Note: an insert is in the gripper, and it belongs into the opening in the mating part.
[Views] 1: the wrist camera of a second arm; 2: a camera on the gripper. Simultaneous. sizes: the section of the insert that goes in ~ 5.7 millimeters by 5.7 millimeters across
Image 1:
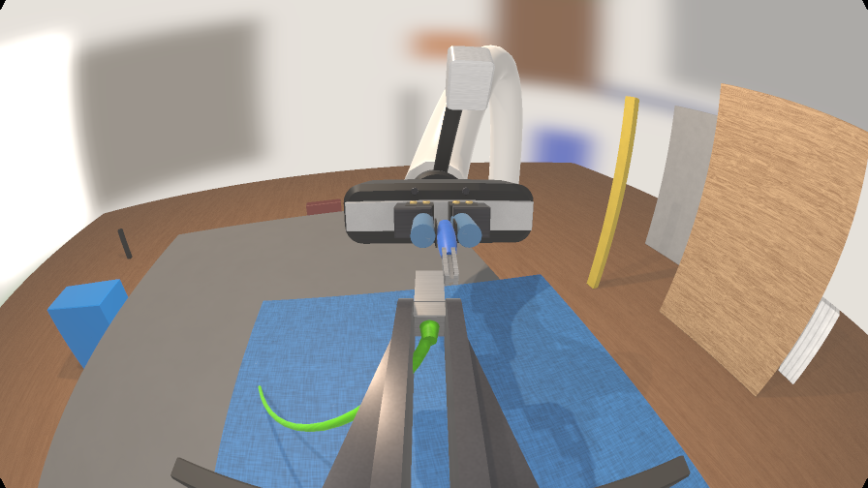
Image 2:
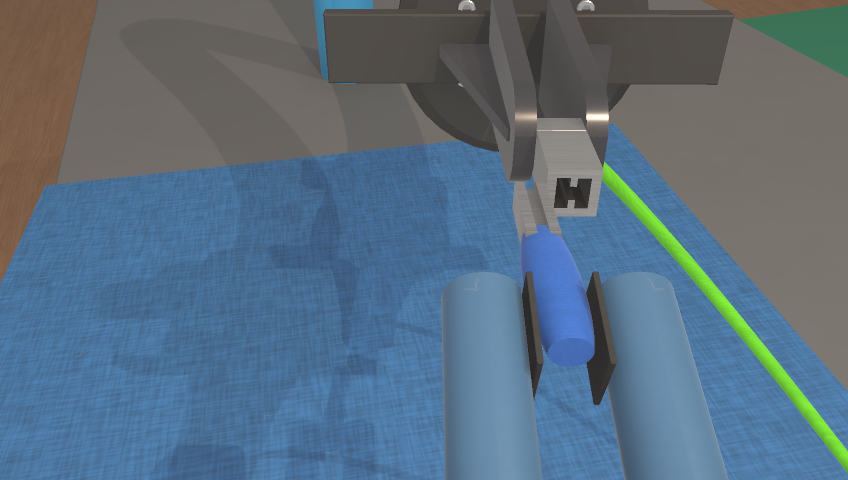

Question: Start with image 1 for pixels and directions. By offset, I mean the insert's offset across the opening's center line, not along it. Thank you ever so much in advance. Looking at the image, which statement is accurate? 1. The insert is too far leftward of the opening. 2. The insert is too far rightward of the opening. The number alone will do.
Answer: 2
